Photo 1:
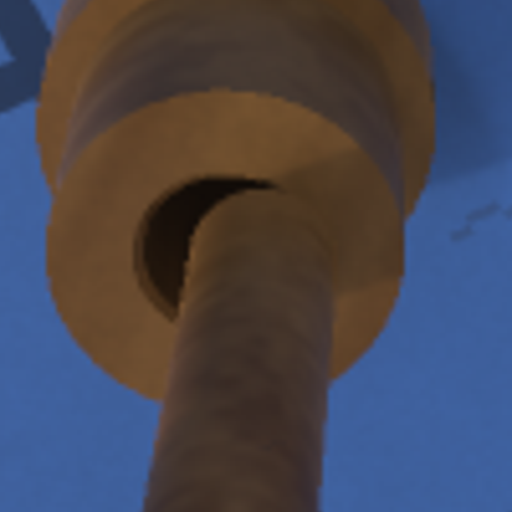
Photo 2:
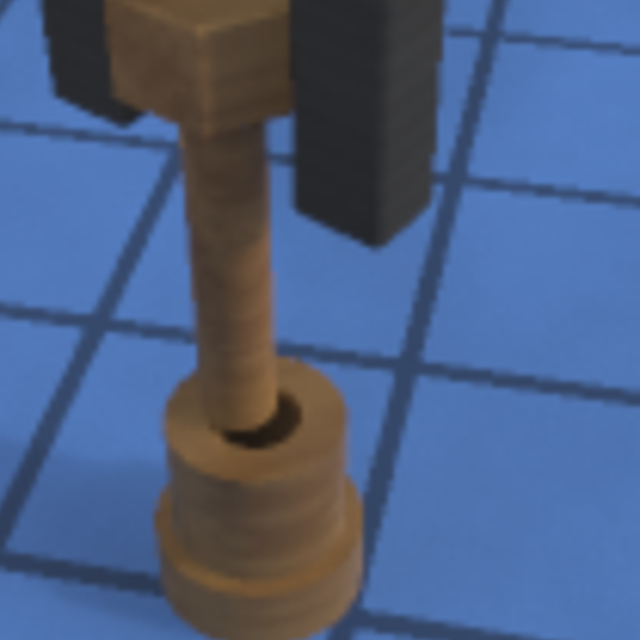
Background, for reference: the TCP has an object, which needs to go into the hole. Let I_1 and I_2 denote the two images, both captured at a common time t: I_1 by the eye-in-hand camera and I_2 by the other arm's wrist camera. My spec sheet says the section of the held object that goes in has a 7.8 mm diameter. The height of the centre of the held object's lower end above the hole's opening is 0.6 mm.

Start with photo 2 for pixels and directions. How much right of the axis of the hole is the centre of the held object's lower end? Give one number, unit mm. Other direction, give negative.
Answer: -1.7

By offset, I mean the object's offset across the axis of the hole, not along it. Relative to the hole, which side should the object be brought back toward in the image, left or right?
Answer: Right

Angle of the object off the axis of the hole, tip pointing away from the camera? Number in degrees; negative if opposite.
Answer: 2

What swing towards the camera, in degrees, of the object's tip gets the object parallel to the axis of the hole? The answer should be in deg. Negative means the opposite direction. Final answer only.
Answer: 2

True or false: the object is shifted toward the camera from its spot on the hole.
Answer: False

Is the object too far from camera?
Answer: Yes

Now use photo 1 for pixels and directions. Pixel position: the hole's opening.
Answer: (225,254)

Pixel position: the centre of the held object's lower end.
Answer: (264,257)

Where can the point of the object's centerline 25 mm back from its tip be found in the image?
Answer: (232,506)

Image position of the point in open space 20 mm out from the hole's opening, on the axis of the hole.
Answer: (206,458)

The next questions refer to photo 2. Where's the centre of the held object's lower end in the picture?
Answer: (238,403)

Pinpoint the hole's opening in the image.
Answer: (255,415)

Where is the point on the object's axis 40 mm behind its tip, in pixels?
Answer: (220,77)

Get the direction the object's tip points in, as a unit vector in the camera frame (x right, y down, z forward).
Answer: [0.01, 0.69, 0.73]

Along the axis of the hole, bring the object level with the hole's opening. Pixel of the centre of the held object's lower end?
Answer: (238,407)

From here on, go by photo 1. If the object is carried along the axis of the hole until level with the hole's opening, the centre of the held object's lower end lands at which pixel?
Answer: (264,251)

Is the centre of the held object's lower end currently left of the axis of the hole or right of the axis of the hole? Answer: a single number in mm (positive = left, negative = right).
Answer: -2.1
